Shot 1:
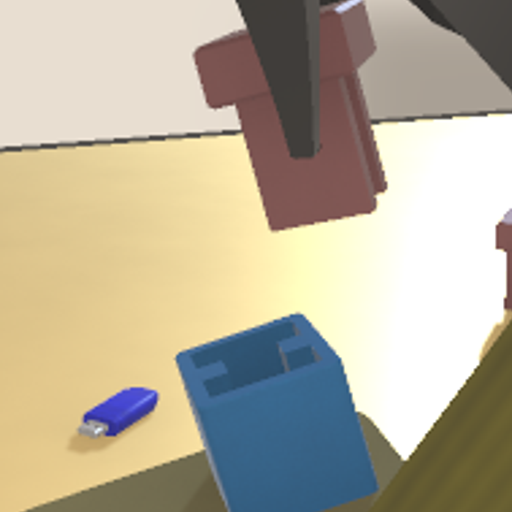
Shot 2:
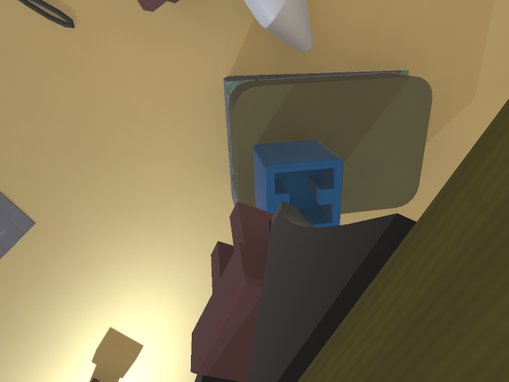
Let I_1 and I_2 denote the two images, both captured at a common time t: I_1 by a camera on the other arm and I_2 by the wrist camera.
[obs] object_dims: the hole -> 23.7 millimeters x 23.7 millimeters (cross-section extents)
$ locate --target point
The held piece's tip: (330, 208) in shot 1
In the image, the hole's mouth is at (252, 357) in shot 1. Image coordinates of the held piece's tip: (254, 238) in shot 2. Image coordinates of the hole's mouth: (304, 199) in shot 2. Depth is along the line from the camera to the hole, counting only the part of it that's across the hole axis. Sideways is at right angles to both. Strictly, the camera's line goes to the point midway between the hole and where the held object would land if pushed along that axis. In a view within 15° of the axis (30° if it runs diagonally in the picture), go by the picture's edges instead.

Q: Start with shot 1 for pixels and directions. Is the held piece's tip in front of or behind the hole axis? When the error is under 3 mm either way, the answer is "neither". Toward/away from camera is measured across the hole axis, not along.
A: behind
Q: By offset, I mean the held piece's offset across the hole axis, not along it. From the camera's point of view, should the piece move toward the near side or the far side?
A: Toward the near side.
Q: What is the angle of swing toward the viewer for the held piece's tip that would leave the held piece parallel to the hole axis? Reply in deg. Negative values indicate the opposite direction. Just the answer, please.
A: -5.3
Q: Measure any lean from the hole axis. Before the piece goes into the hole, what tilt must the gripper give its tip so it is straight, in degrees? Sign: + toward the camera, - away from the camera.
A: -5.3°
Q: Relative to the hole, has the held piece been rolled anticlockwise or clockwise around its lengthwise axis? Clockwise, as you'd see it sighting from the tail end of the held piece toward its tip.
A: clockwise
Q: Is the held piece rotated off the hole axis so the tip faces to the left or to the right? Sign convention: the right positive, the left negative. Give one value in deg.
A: -1.0
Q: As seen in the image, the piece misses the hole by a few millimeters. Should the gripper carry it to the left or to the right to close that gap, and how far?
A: To the left, 24 mm
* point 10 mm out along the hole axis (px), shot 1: (239, 314)
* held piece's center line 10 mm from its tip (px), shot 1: (317, 162)
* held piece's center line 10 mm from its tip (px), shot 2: (258, 258)
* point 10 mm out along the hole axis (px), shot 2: (312, 210)
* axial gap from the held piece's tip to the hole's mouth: 25 mm
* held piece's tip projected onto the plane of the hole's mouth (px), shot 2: (243, 205)
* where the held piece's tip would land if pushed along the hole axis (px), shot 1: (362, 320)
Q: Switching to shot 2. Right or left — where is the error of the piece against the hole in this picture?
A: Left
